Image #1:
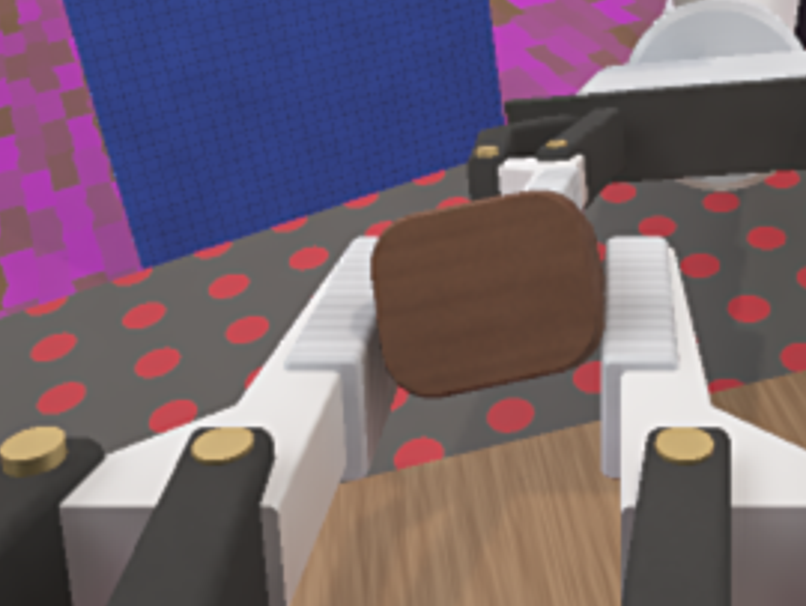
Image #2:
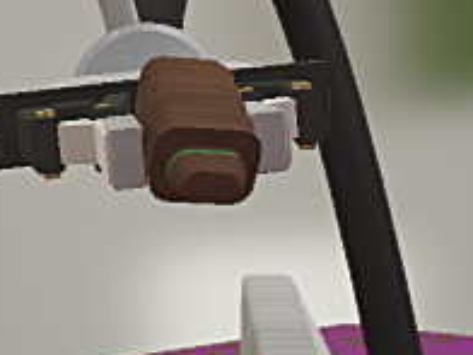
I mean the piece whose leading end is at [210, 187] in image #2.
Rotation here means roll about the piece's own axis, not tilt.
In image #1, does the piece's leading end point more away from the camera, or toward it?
away

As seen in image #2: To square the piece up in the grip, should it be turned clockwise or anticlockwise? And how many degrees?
anticlockwise, 11.5°

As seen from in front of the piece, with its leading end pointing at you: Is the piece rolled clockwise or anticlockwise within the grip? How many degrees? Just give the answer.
clockwise, 11.5°

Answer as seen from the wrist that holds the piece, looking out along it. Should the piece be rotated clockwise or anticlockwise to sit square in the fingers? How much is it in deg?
clockwise, 11.5°

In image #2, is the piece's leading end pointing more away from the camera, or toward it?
toward

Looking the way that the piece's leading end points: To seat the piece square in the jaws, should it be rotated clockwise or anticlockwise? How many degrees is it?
clockwise, 11.5°
